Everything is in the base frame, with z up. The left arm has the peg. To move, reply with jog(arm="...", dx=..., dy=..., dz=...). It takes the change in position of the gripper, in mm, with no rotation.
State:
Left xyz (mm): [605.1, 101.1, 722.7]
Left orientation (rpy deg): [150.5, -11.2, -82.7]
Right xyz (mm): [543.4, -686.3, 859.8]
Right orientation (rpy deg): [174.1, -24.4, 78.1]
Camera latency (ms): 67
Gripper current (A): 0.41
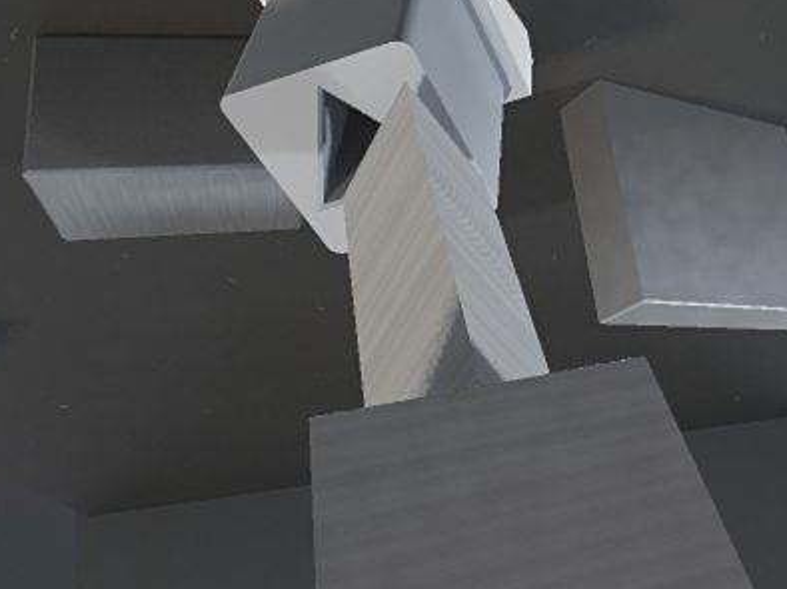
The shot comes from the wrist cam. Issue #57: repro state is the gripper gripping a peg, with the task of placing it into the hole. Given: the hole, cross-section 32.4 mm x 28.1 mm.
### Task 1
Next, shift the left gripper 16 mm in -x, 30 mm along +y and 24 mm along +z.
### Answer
jog(arm="left", dx=-16.0, dy=30.0, dz=24.0)
